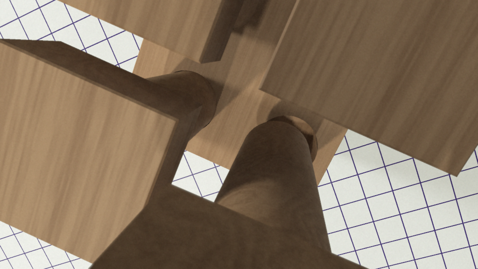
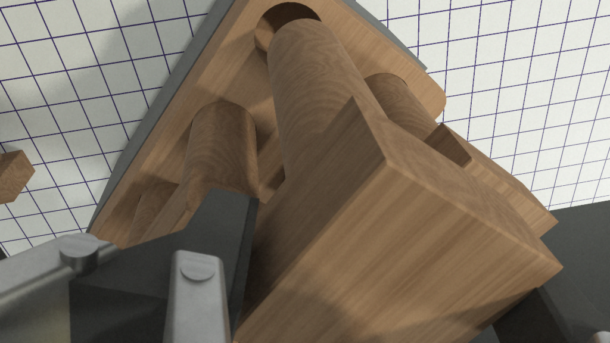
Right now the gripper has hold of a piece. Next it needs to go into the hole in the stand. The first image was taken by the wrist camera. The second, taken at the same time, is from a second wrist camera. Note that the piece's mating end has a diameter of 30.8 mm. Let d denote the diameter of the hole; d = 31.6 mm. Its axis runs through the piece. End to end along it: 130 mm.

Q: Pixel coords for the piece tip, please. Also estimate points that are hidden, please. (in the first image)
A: (275, 153)
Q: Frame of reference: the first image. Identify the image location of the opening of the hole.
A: (285, 146)
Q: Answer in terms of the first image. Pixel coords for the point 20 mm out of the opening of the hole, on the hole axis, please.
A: (285, 158)
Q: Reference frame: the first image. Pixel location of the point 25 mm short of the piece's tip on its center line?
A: (272, 171)
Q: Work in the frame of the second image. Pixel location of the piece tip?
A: (303, 55)
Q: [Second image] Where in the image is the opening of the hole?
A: (290, 39)
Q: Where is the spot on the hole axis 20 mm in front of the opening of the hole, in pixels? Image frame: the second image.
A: (294, 54)
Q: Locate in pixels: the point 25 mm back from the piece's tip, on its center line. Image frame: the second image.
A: (312, 77)
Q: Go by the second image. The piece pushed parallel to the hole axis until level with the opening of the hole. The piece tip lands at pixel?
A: (299, 43)
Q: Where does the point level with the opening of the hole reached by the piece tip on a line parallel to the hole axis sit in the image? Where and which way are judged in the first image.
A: (276, 144)
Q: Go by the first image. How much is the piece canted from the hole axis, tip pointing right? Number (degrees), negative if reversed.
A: 0
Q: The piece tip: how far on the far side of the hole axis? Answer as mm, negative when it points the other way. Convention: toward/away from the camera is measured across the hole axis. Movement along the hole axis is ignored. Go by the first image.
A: -0.9
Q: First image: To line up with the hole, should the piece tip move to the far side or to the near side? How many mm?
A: 0.9 mm to the far side
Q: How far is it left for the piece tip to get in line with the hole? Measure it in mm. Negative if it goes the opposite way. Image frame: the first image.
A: -4.7
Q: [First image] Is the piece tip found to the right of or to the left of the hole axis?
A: left
